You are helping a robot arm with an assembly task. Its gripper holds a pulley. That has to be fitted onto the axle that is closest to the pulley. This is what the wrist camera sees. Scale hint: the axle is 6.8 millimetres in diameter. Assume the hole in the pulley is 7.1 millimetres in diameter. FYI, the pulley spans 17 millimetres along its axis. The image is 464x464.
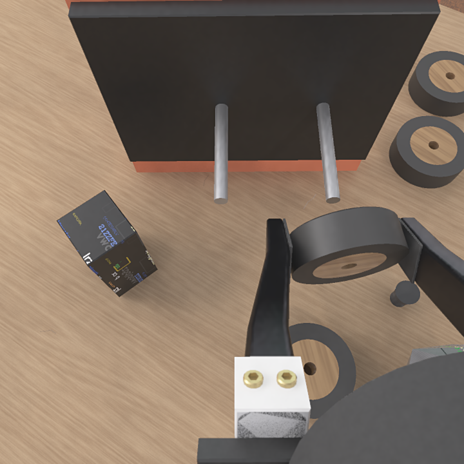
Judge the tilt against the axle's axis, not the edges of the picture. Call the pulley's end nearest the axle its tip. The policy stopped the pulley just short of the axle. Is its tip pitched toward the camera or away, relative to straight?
Its tip is pitched toward the camera.

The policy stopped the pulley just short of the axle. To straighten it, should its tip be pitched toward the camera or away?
Its tip should be pitched away from the camera.

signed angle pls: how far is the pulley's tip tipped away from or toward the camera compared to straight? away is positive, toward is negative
-2.5°

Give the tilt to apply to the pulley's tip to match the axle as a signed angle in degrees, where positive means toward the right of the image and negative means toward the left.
+7.9°

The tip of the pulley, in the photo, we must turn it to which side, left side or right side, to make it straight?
right

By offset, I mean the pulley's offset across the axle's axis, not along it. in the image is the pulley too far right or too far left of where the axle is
too far right

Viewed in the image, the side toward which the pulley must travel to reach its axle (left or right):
Left

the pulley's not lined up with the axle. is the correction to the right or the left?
to the left

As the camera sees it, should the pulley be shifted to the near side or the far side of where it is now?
the far side

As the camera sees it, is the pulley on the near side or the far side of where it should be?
the near side
